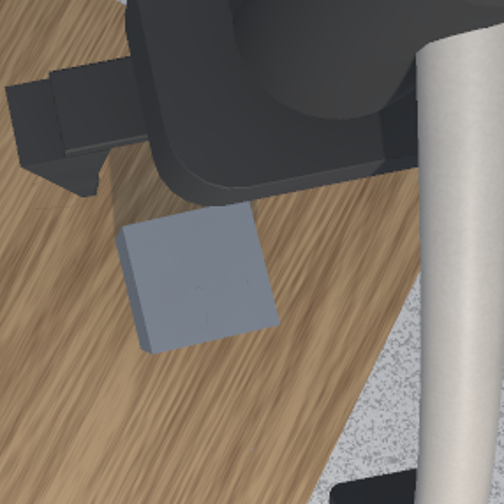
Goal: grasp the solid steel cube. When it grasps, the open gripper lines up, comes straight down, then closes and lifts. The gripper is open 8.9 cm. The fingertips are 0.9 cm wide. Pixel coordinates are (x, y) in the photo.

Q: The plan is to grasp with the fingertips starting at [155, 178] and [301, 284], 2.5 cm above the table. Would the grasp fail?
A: Yes
